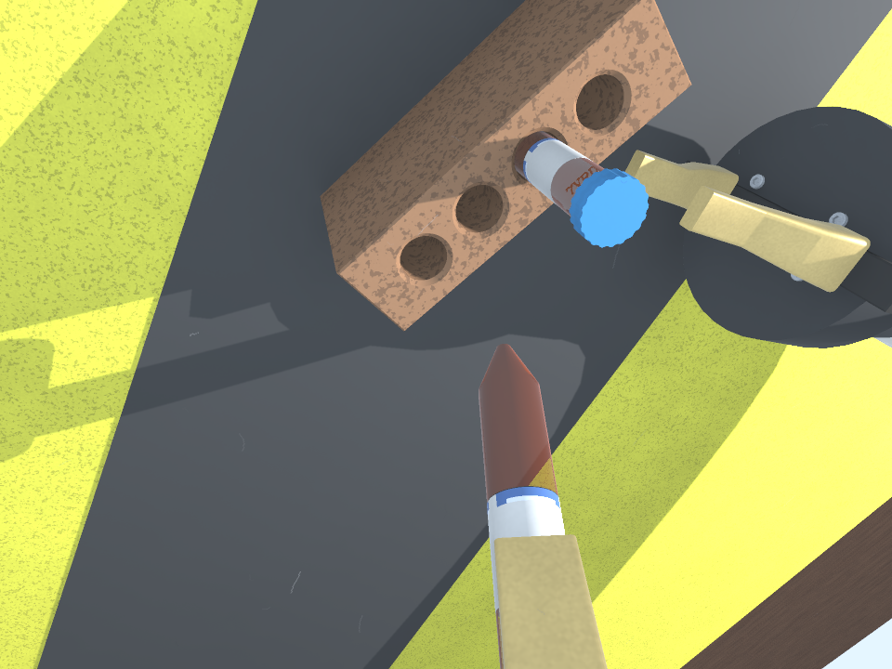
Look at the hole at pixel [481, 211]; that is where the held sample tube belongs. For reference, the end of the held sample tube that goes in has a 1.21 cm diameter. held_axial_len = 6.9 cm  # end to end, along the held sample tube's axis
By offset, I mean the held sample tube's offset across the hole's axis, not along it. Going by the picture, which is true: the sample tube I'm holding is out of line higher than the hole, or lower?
lower
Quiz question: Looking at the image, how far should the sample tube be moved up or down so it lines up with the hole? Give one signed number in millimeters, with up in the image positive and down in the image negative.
+13 mm
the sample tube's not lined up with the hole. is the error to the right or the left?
to the left
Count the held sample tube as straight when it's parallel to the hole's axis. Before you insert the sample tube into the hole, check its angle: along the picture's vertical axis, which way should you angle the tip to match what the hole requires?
Down
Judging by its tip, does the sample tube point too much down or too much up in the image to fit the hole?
up
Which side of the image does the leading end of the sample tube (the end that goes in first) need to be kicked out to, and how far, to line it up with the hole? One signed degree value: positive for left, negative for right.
12.7°
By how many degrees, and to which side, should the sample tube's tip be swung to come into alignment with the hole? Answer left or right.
12.7 degrees, left
